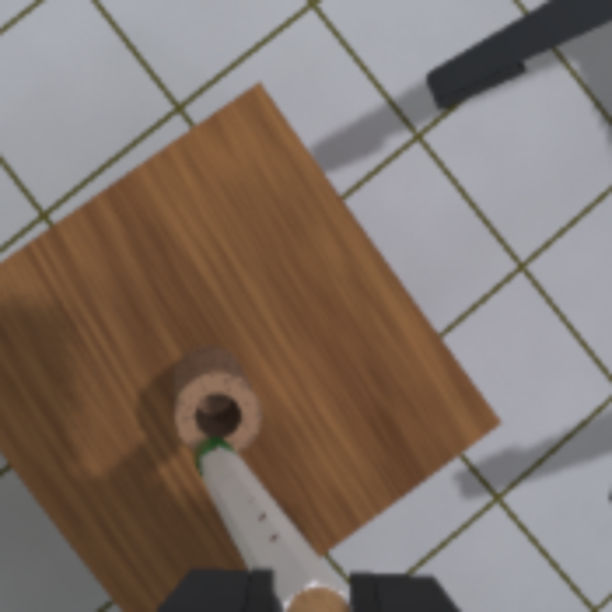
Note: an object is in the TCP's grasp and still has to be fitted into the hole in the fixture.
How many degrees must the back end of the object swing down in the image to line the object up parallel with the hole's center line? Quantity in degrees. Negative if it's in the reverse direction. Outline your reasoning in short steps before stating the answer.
Leading end at (213, 456)
50 mm back along its center line: (243, 504)
If it were straight, that would be at (225, 517)
The difference has a component of 13.2 px up in the image
At about 6.66 px/mm, that's 13.2 / 6.66 = 2.0 mm
Its back end leans asin(2.0 / 50) = 2° that way, so its leading end points down in the image
Answer: 2
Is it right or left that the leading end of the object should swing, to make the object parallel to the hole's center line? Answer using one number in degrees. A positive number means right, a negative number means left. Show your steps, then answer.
Leading end at (213, 456)
50 mm back along its center line: (243, 504)
If it were straight, that would be at (225, 517)
The difference has a component of 18.1 px right
At about 6.93 px/mm, that's 18.1 / 6.93 = 2.6 mm
Its back end leans asin(2.6 / 50) = 3° that way, so its leading end points left
Answer: 3
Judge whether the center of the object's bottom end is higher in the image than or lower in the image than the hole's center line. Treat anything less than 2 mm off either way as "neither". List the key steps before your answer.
Leading end at (213, 456), hole at (218, 415)
Gap along the axis ≈ 5.8 mm
Pushed straight in, it lands at (212, 450)
Its miss has a component of 35.0 px down in the image
Scale that way ≈ 5.24 px/mm
Offset = 35.0 / 5.24 = 6.7 mm
Answer: Lower
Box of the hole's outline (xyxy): [194, 392, 241, 438]
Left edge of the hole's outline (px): (194, 415)
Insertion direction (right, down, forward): [-0.17, 0.11, 0.98]
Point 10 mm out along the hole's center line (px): (220, 424)
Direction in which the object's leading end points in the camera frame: [-0.22, 0.15, 0.97]
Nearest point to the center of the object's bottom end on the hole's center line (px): (219, 420)
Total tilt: 4°
